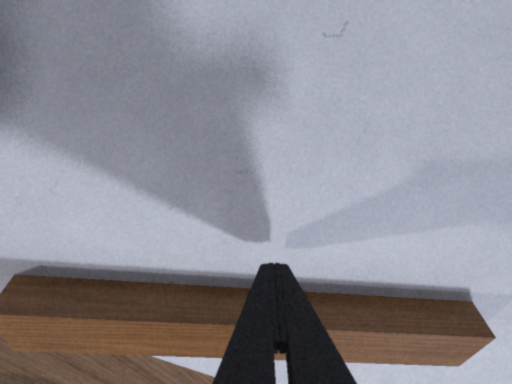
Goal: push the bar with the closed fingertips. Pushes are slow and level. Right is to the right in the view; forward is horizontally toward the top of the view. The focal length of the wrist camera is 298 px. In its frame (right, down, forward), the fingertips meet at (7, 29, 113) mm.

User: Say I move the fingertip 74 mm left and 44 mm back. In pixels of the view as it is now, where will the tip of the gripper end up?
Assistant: (112, 330)

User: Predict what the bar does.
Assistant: It slides, and turns counterclockwise by about 15° (seen from above).

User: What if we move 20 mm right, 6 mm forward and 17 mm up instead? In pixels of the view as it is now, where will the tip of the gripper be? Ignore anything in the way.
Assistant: (340, 298)
